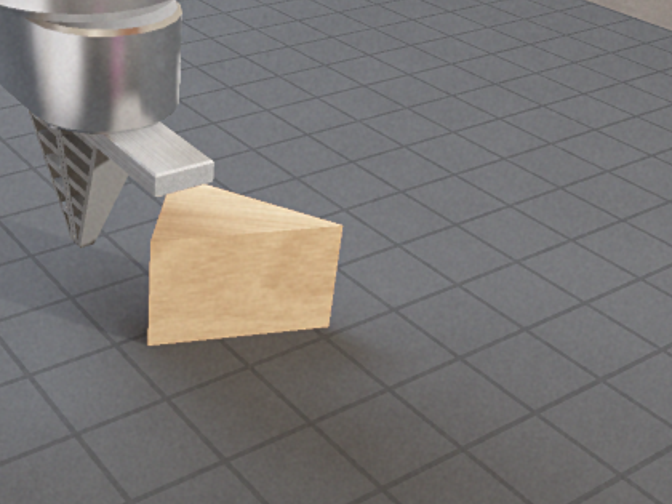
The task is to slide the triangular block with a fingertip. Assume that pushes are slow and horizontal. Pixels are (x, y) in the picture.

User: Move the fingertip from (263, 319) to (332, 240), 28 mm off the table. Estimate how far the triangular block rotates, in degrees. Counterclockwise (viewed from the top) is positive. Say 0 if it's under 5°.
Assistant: 18
